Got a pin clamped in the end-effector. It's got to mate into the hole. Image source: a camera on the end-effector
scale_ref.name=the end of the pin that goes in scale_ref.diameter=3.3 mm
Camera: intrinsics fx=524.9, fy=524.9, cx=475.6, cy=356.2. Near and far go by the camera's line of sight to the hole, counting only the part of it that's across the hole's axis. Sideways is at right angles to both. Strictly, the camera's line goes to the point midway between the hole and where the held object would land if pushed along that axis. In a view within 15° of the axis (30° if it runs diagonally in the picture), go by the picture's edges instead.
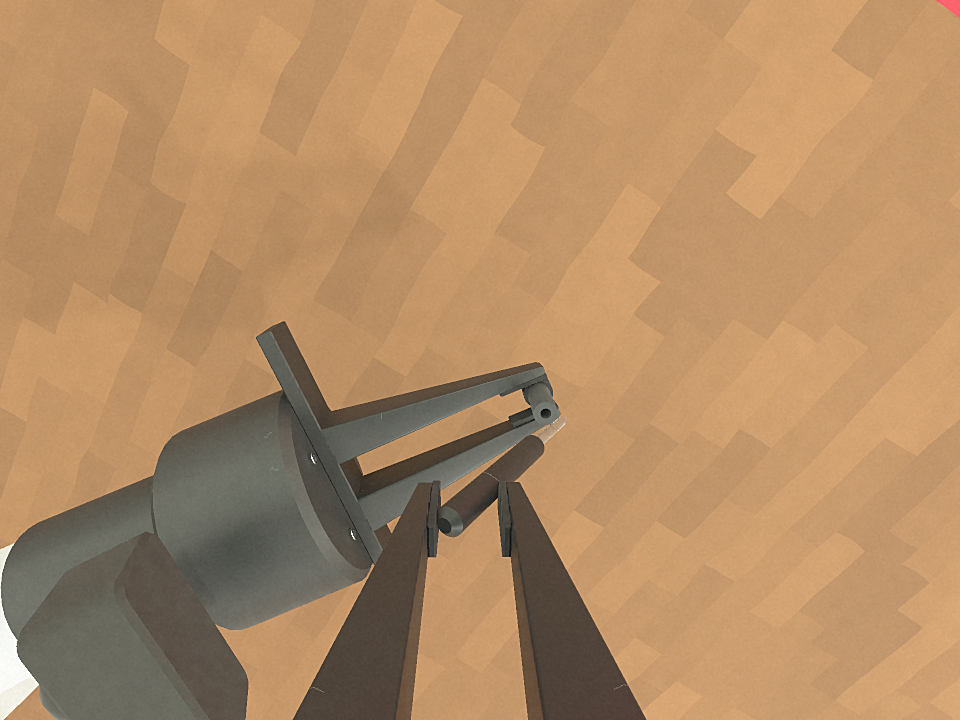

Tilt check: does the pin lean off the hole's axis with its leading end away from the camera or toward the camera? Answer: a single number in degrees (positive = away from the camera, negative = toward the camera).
+15

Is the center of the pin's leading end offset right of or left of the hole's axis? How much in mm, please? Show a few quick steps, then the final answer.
Leading end at (566, 417), hole at (545, 413)
Gap along the axis ≈ 3.9 mm
Pushed straight in, it lands at (564, 413)
Its miss has a component of 17.3 px right
Scale that way ≈ 2.72 px/mm
Offset = 17.3 / 2.72 = 6.4 mm
Final answer: Right, 6.4 mm

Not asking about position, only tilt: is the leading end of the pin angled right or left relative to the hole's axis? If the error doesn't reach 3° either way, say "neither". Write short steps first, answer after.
Leading end at (566, 417)
50 mm back along its center line: (506, 470)
If it were straight, that would be at (599, 488)
The difference has a component of 78.8 px left
At about 3.63 px/mm, that's 78.8 / 3.63 = 21.7 mm
Its rear end leans asin(21.7 / 50) = 26° that way, so its leading end points right
Final answer: Right
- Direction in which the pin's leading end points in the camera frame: [0.48, -0.20, 0.85]
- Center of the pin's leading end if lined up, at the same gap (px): (547, 417)
